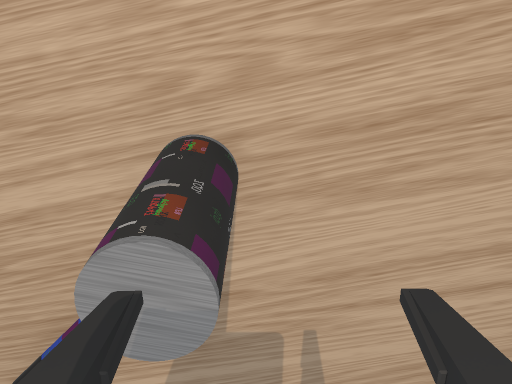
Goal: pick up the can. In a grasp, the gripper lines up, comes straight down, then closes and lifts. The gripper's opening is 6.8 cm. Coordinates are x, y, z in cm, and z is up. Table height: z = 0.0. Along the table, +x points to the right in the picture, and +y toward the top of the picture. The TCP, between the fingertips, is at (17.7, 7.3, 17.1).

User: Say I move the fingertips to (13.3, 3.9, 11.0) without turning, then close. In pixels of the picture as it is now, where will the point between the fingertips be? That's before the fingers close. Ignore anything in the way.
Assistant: (162, 274)

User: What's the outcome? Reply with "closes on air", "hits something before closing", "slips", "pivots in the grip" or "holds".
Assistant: holds
